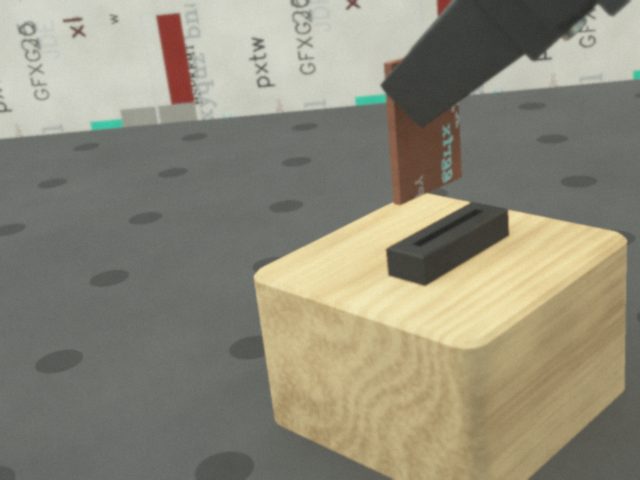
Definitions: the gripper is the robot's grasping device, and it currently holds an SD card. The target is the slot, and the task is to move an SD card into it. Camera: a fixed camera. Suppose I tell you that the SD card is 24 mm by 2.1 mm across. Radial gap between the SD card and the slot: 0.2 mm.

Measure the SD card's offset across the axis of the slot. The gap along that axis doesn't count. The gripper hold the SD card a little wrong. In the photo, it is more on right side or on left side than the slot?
Left side

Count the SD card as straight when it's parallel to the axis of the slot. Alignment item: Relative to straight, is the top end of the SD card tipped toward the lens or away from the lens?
The top end is tipped 3° away from the lens.

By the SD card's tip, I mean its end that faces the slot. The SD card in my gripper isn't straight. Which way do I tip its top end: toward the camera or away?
Toward the camera.

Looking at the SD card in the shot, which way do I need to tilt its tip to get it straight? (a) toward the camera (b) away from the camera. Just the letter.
b

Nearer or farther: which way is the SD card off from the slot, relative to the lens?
Farther
